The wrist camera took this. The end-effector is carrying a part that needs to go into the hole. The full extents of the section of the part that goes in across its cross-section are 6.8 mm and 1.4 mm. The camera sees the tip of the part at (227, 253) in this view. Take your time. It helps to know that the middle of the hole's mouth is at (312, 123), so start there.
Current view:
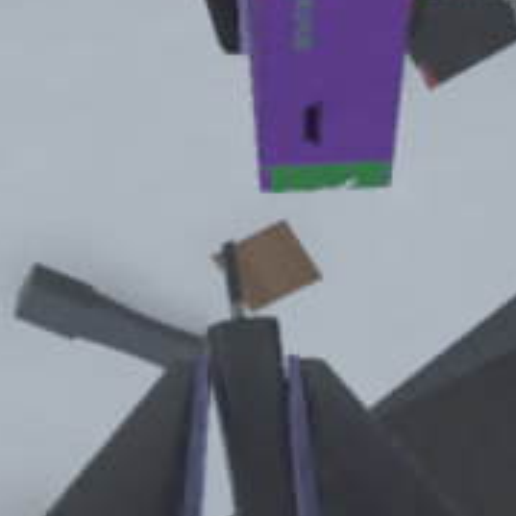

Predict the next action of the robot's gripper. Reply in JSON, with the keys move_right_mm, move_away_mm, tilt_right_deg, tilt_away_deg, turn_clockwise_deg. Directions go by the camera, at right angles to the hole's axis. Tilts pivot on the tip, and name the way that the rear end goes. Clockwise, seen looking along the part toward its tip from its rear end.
{"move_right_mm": 11.6, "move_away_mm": -6.2, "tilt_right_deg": -4, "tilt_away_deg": -8, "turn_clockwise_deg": 1}
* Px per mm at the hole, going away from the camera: 5.5
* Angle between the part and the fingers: 46°
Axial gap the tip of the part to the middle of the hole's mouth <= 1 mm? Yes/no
No
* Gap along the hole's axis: 13.8 mm
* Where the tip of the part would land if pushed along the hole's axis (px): (222, 165)
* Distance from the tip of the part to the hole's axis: 13.2 mm
